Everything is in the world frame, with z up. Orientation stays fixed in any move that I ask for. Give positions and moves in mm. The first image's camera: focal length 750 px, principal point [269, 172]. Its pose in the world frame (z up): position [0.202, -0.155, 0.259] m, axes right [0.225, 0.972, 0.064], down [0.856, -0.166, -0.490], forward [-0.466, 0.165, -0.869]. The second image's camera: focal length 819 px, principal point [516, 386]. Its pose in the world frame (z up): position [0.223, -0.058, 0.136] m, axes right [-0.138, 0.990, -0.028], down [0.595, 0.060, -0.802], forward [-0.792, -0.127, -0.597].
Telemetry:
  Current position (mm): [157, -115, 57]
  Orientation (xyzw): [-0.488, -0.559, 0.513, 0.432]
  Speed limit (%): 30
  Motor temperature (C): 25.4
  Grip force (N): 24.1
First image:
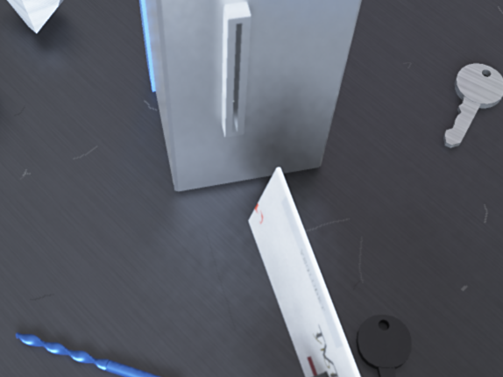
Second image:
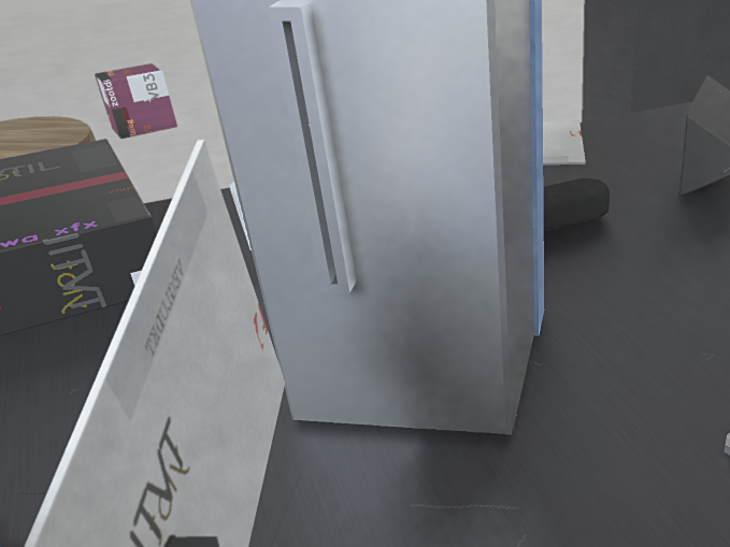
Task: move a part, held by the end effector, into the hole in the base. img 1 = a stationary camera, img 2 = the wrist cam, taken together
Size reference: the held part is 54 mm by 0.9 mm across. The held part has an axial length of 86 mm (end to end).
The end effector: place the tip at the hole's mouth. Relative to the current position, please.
[-36, 0, 6]
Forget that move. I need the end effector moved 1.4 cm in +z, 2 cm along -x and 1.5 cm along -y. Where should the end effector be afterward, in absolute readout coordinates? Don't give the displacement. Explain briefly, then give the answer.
Now at [157, -115, 57]
Move by [-20, -15, 14]
x: 157 - 20 = 137
y: -115 - 15 = -130
z: 57 + 14 = 71
=> [137, -130, 71]
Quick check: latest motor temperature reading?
25.4 C
